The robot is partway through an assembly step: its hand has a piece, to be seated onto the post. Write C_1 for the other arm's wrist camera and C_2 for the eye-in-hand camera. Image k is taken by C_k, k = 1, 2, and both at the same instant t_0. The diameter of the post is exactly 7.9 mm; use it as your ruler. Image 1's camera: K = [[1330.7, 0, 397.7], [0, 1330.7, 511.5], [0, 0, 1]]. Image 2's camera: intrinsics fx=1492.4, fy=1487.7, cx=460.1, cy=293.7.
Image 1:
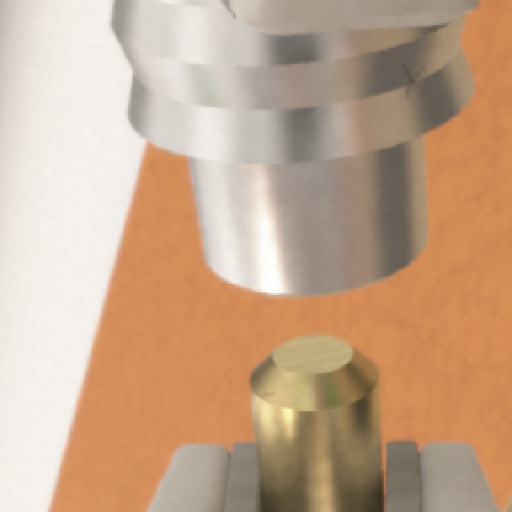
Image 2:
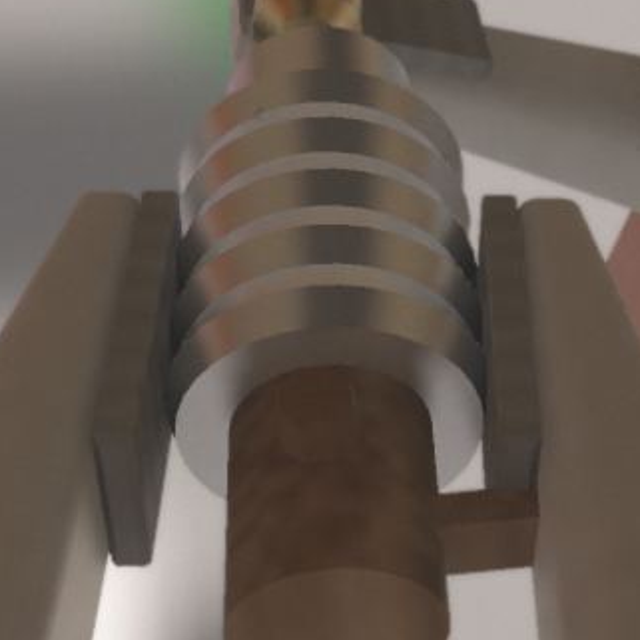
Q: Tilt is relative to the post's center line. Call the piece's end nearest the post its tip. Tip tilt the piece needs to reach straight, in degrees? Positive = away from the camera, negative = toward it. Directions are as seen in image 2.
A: +2°

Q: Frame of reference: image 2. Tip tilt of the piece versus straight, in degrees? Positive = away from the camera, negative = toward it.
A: -2°

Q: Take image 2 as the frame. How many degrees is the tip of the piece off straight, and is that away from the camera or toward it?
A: 2°, toward the camera

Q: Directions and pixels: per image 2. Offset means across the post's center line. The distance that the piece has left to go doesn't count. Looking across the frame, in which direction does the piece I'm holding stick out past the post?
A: To the right.

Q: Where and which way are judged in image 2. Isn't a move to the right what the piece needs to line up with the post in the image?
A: No

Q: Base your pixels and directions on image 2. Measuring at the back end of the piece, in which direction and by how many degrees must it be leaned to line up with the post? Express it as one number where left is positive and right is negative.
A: +2°

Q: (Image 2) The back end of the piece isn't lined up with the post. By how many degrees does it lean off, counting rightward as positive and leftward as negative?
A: +2°

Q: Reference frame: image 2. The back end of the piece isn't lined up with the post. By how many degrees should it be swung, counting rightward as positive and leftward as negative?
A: -2°
